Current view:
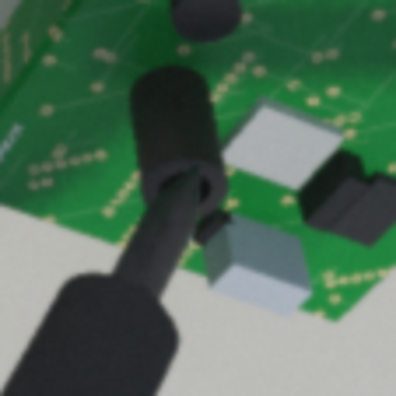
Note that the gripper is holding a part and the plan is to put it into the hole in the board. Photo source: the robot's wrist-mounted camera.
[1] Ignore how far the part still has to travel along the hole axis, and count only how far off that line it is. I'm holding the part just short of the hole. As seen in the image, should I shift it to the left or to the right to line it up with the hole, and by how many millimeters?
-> To the left, 1.7 mm

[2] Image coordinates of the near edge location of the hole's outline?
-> [181, 172]

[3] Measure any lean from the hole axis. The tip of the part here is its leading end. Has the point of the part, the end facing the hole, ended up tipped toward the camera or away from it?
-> Away from it

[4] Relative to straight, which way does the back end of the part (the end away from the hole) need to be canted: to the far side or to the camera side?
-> Far side

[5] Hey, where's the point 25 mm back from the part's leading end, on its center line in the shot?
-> [98, 357]

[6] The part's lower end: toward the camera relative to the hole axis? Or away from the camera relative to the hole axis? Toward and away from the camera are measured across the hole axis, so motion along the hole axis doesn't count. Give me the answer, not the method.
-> toward

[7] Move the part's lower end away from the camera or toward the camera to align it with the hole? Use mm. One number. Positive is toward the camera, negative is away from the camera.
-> -7.0

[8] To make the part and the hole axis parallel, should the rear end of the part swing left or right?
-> right

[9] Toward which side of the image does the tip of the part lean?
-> Right

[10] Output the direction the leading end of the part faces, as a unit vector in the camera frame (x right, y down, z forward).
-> [0.45, -0.55, 0.70]

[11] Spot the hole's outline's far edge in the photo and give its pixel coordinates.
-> [187, 207]

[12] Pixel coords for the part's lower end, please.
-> [198, 166]

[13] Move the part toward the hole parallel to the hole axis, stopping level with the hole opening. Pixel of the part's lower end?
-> [193, 140]

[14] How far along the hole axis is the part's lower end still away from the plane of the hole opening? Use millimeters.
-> 3.6 mm

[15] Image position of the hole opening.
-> [184, 190]

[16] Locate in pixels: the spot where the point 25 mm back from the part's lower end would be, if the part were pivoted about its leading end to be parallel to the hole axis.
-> [236, 384]

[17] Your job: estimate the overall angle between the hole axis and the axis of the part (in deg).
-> 27°
